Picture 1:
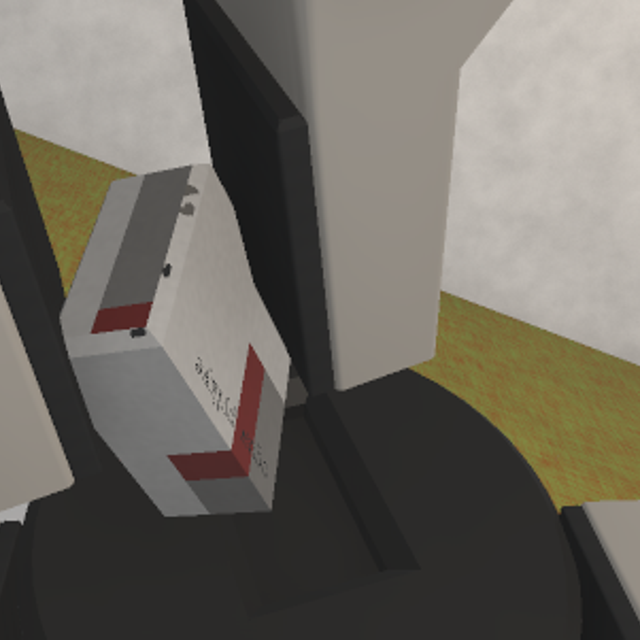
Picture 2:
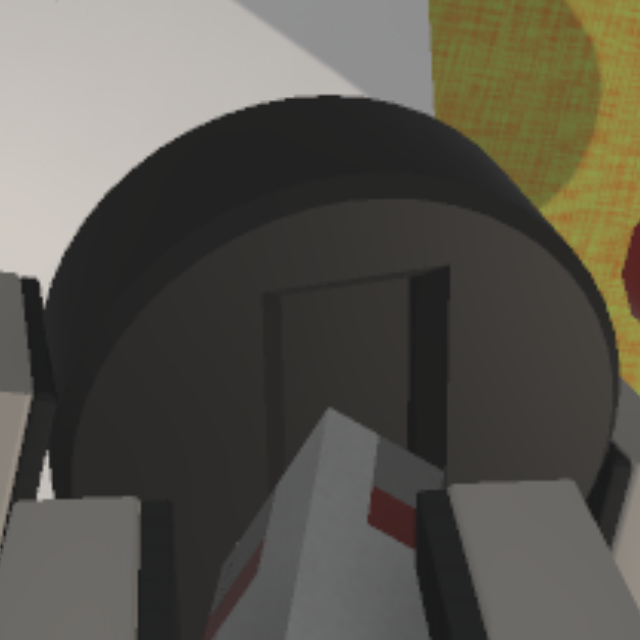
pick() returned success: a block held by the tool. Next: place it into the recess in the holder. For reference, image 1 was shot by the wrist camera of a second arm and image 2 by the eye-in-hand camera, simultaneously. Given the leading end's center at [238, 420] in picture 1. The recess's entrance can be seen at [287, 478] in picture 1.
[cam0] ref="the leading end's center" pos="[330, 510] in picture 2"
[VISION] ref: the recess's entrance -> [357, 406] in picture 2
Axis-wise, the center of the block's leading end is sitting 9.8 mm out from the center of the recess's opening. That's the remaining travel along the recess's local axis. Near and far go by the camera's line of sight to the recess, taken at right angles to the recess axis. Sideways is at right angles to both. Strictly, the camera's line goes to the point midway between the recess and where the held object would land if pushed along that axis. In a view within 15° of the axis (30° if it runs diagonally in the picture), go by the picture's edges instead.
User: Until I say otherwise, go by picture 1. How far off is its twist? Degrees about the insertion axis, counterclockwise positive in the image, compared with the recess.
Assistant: -27.8
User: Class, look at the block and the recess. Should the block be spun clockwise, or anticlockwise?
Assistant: anticlockwise
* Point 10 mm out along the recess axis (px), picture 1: [293, 401]
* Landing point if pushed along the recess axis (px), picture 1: [235, 497]
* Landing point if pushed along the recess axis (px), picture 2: [295, 423]
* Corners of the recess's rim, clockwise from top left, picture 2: [287, 310], [426, 289], [423, 495], [292, 518]
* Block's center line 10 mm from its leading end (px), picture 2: [312, 620]
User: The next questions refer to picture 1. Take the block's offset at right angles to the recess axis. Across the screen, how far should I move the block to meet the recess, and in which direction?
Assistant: 4.7 mm to the right
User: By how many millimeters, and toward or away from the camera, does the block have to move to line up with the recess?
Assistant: 2.6 mm away from the camera.
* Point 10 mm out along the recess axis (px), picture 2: [399, 493]
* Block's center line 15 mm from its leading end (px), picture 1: [168, 310]
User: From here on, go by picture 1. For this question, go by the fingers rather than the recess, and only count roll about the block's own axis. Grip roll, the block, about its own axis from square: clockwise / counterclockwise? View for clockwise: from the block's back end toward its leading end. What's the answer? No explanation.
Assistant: Clockwise
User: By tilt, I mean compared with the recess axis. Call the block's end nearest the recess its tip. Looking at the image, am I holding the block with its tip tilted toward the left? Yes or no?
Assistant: No
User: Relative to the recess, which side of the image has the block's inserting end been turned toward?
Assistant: Right
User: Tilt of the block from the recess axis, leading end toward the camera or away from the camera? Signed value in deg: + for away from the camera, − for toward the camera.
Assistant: 9.3
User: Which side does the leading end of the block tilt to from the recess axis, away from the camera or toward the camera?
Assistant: Away
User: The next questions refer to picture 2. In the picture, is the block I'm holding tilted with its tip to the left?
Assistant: No
